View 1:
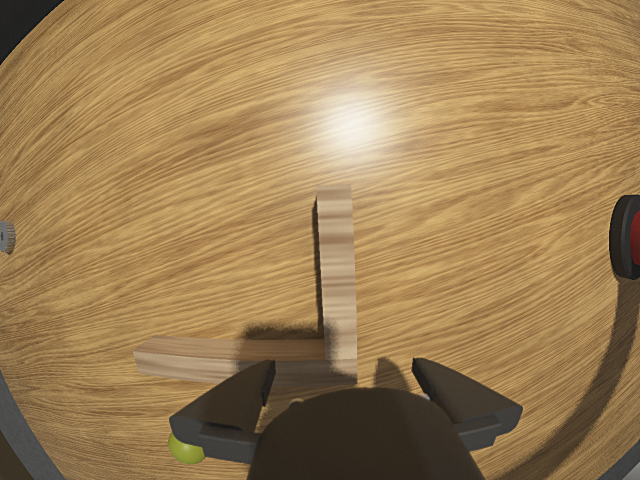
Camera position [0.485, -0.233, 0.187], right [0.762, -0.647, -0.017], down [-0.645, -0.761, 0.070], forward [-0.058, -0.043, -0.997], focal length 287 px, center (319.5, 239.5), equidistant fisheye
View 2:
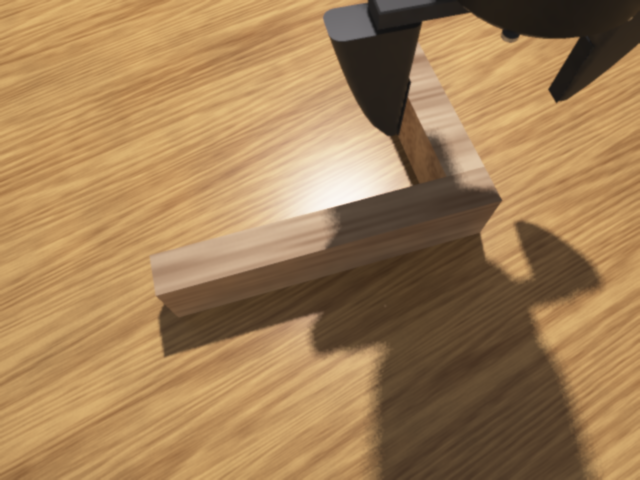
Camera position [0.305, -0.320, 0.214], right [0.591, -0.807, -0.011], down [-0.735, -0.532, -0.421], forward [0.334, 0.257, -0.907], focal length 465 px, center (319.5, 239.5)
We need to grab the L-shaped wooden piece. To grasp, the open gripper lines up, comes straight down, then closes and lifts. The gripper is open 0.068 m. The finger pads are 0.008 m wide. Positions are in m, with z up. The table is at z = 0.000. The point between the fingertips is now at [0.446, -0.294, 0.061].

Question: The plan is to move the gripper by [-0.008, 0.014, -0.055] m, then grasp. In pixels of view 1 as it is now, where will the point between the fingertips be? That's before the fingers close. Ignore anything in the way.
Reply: [317, 319]

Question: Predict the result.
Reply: It's held firmly, and lifts cleanly.
